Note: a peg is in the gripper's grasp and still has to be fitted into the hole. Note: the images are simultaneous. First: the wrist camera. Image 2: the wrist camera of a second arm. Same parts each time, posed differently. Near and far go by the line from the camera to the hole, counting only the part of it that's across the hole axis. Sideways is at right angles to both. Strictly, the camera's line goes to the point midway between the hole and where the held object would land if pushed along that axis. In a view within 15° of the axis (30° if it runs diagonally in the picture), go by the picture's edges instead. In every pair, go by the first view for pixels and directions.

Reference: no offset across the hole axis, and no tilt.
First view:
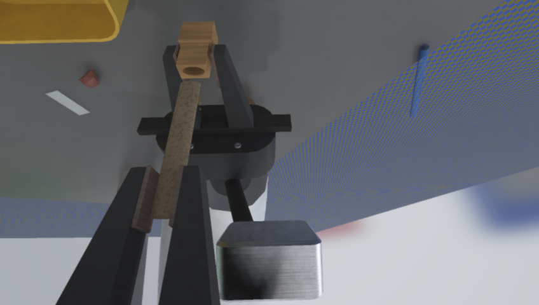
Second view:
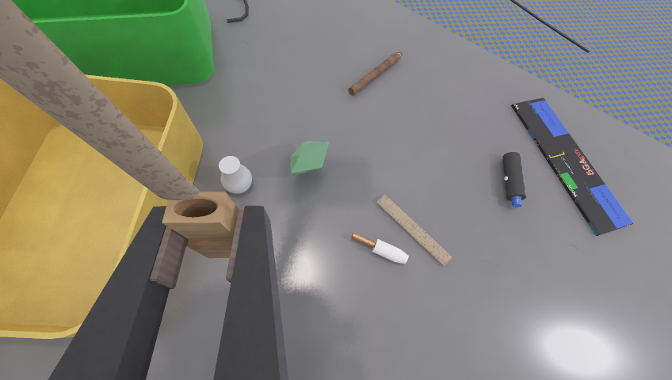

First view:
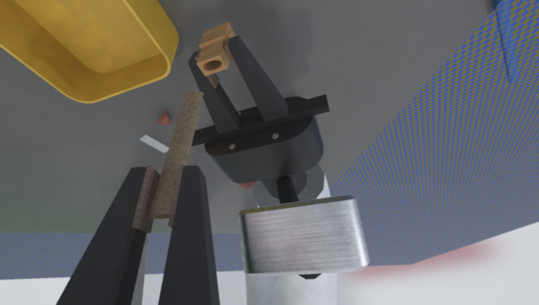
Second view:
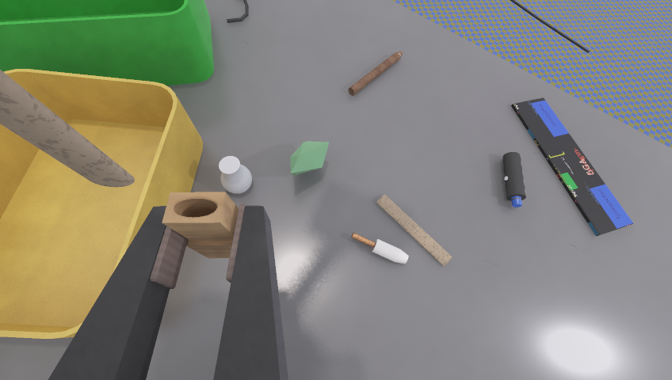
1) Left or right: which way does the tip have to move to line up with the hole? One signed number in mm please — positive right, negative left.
4.6
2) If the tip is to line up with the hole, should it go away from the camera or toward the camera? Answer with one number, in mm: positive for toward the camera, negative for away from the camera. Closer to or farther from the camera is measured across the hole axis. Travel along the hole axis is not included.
7.0
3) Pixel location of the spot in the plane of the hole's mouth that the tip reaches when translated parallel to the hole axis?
(201, 72)
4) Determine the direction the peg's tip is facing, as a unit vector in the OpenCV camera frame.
[-0.03, -0.79, 0.62]

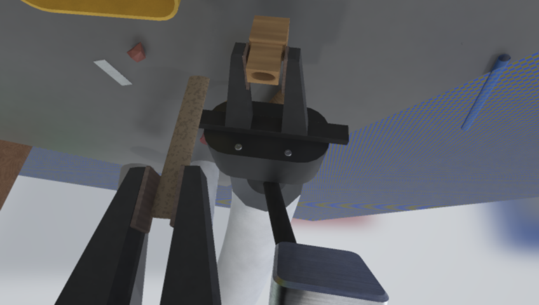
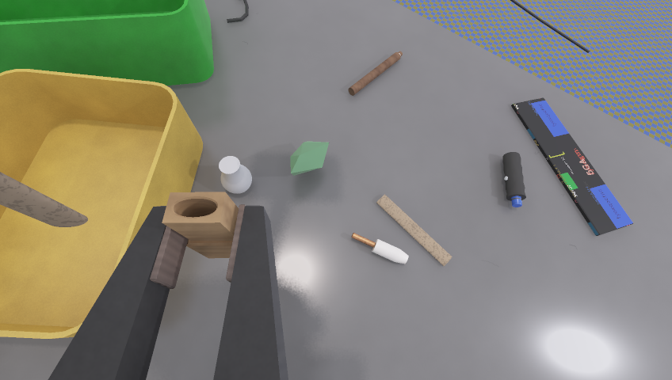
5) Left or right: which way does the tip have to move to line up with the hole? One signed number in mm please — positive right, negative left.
28.4
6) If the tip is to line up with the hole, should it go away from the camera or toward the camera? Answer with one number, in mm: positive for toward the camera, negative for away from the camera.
14.1
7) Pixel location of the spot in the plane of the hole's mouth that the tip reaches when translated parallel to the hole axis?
(200, 76)
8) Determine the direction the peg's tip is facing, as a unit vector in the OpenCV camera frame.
[0.06, -0.90, 0.44]

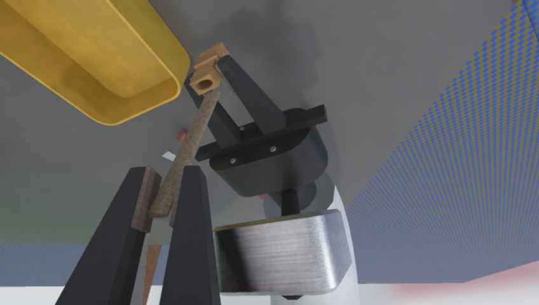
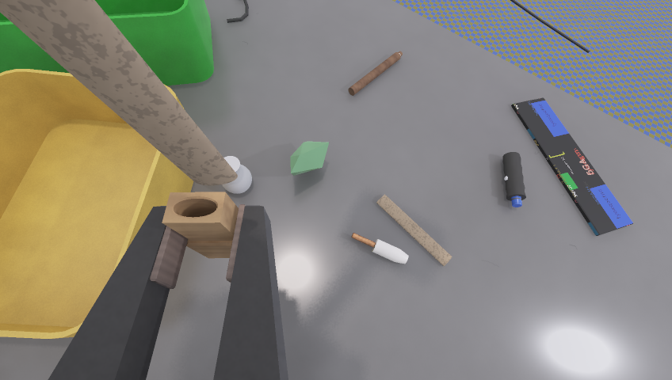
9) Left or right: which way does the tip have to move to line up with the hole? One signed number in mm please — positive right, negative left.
-6.2
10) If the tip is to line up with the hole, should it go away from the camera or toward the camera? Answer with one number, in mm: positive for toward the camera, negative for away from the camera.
-9.6
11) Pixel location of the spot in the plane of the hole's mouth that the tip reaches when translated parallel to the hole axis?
(218, 77)
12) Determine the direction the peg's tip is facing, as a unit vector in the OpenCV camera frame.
[0.14, -0.78, 0.60]
